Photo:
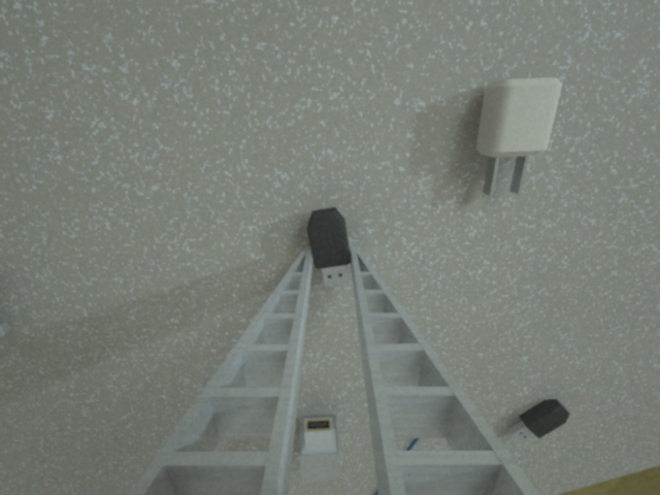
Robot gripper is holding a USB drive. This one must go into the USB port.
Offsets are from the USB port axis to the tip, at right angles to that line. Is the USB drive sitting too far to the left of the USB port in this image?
No
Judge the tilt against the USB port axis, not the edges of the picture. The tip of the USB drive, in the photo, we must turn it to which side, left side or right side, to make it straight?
left
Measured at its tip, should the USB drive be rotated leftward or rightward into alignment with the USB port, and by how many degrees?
Leftward, 9°
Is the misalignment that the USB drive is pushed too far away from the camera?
Yes
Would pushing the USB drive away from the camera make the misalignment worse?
Yes
